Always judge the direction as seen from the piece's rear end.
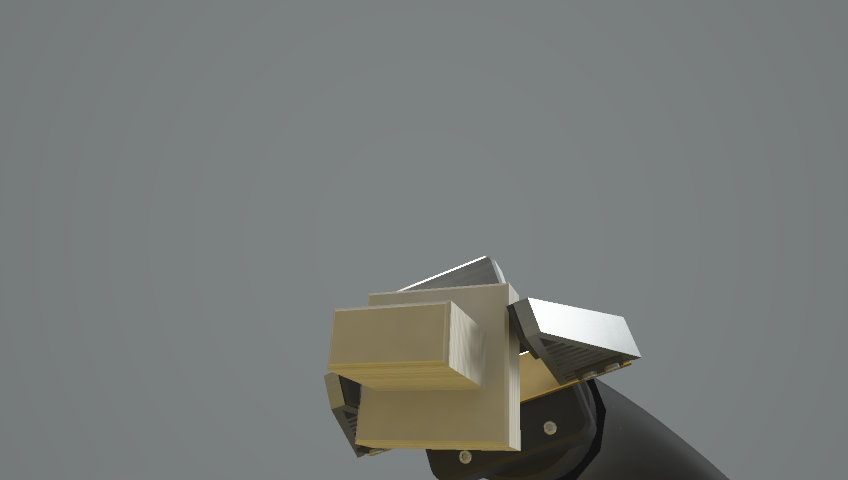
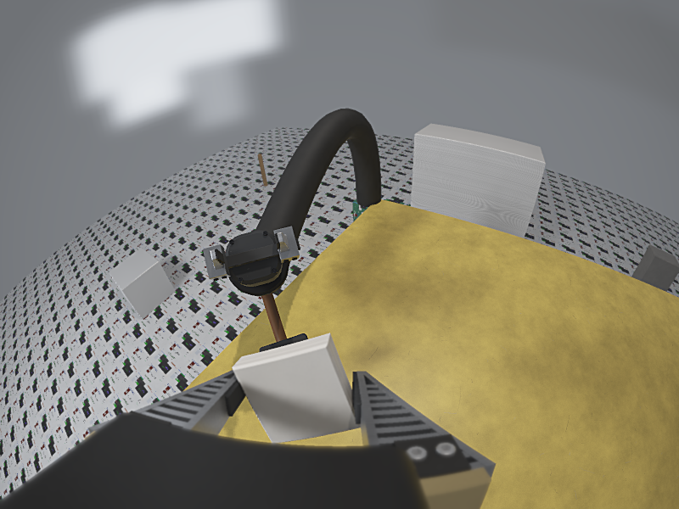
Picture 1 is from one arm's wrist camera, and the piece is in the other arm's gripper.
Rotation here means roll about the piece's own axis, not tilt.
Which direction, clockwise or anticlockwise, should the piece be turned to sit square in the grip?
Clockwise
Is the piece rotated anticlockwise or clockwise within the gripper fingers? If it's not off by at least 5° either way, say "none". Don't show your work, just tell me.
Anticlockwise
